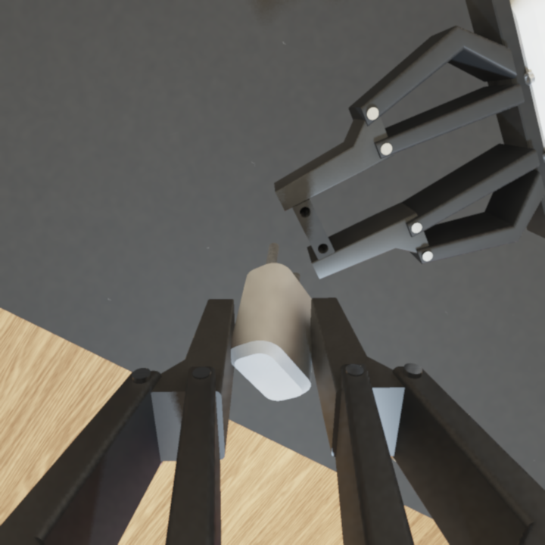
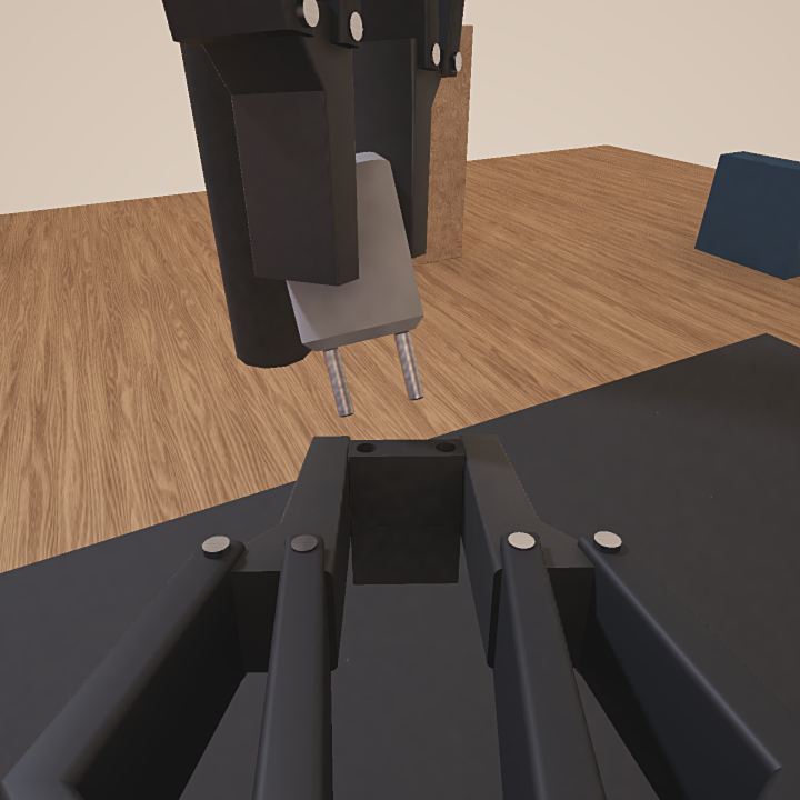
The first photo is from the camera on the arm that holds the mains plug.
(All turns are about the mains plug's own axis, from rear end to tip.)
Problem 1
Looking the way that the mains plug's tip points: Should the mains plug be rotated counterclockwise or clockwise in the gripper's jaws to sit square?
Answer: clockwise
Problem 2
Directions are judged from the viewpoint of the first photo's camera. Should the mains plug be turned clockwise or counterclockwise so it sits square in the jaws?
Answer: clockwise
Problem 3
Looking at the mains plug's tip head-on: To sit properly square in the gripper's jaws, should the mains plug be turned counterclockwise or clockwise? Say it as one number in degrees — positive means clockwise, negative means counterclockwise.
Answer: -32
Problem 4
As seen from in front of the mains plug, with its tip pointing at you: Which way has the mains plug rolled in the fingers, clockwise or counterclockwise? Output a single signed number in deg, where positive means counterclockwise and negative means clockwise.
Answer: -32
